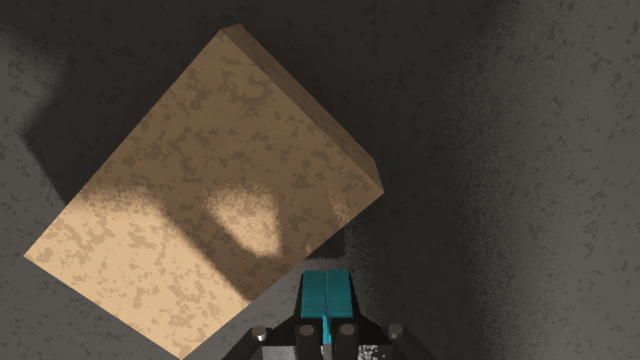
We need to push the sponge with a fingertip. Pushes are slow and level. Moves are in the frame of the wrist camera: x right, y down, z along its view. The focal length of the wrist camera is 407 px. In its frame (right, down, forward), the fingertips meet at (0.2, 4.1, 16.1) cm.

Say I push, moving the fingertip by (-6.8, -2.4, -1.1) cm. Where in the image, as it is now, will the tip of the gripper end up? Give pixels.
(142, 226)

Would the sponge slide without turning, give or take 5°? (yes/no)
no

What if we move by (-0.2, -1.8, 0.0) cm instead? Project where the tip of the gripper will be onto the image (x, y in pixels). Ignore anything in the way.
(321, 239)
